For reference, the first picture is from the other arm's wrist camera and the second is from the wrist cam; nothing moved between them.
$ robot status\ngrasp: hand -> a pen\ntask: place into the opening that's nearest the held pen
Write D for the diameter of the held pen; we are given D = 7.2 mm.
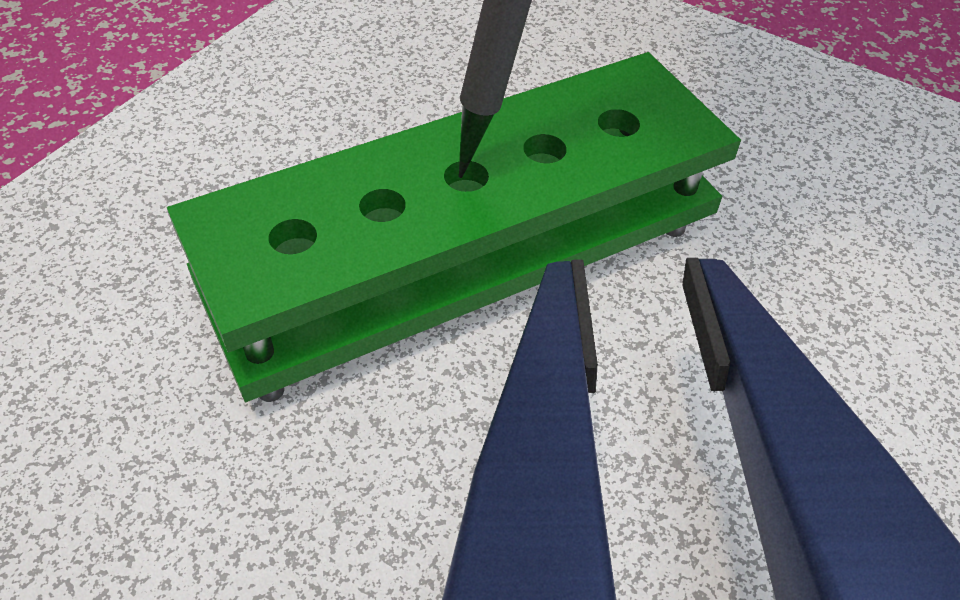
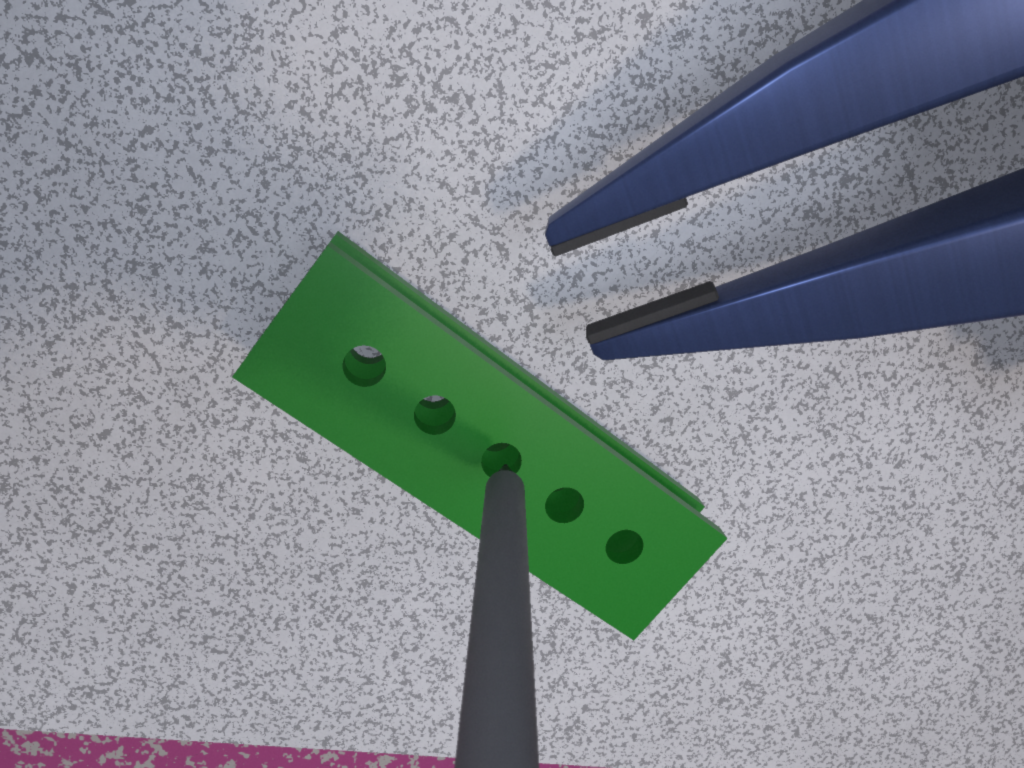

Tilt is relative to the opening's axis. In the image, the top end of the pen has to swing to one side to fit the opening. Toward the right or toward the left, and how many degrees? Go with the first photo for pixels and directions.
Toward the left, 11°

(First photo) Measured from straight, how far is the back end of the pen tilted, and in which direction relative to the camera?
2°, away from the camera

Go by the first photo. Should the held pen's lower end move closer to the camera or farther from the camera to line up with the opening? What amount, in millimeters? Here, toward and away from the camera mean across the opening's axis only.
0 mm

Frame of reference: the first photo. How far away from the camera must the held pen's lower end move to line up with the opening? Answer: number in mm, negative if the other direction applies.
0

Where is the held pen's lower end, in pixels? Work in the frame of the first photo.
(460, 176)

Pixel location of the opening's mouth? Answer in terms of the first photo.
(466, 175)

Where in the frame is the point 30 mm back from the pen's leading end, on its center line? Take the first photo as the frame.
(497, 37)

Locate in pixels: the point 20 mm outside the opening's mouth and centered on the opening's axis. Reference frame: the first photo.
(468, 87)

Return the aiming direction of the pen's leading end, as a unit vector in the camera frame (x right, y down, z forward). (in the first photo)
[-0.21, 0.64, 0.74]

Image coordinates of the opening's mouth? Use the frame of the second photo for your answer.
(501, 461)

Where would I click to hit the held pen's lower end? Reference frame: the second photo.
(505, 465)

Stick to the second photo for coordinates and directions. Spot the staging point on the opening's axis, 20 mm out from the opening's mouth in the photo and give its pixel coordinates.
(511, 505)

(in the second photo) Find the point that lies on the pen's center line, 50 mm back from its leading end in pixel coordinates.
(503, 553)

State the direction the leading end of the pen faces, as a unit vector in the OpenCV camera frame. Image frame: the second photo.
[0.00, -0.16, 0.99]

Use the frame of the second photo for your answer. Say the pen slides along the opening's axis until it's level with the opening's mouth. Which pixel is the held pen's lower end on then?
(505, 465)

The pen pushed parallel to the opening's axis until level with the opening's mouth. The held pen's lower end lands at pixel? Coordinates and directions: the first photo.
(460, 177)

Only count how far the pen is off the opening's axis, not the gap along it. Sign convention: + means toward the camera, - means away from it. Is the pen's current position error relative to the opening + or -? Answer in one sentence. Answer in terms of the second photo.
The error is -.

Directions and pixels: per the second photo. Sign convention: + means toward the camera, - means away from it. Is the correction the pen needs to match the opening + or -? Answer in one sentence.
The correction is +.
